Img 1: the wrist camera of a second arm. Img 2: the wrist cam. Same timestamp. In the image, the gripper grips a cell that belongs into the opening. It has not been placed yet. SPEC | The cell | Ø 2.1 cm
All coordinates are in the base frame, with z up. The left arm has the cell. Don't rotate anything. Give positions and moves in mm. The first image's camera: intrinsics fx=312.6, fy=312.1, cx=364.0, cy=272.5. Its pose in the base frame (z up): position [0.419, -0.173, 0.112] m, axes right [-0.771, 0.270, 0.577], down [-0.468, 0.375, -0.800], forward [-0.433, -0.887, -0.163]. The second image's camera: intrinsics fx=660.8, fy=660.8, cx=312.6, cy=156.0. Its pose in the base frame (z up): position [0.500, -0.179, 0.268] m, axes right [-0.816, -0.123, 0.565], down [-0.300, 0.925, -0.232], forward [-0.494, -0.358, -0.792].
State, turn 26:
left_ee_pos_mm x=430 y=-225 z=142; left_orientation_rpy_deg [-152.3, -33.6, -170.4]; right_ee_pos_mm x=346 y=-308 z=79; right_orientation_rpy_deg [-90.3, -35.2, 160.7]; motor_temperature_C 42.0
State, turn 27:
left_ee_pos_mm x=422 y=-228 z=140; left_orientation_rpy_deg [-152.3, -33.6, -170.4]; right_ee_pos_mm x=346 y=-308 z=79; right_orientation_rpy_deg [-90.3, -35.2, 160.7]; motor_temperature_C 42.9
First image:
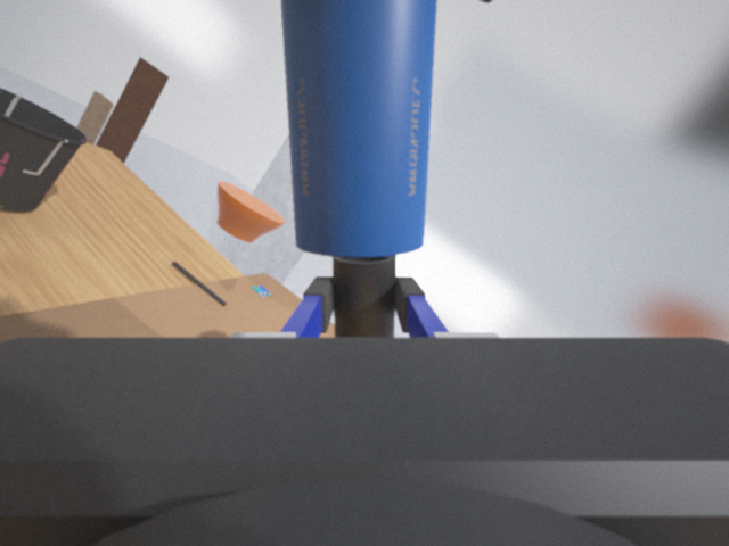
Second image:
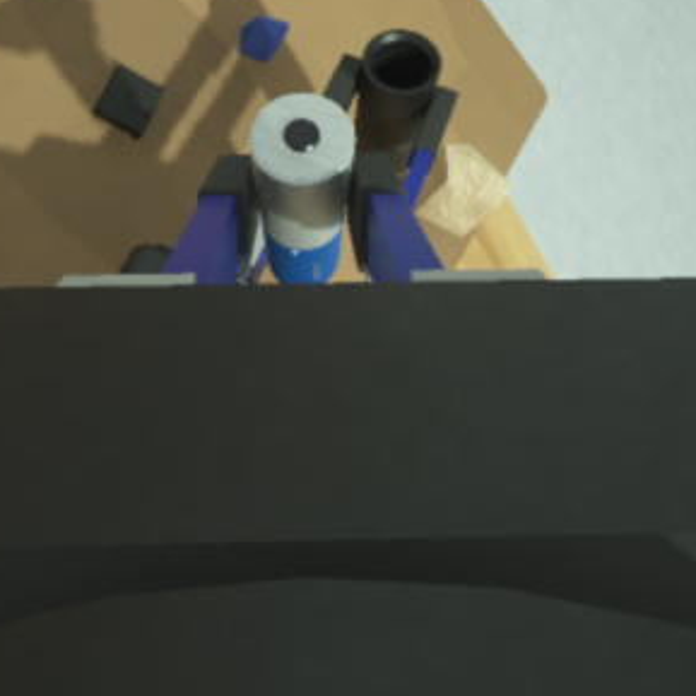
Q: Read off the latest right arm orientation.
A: [-90.3, -35.2, 160.7]
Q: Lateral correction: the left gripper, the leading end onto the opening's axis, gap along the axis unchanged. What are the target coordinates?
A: x=394 y=-318 z=146
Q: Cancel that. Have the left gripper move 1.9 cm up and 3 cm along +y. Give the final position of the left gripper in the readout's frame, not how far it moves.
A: x=422 y=-198 z=159
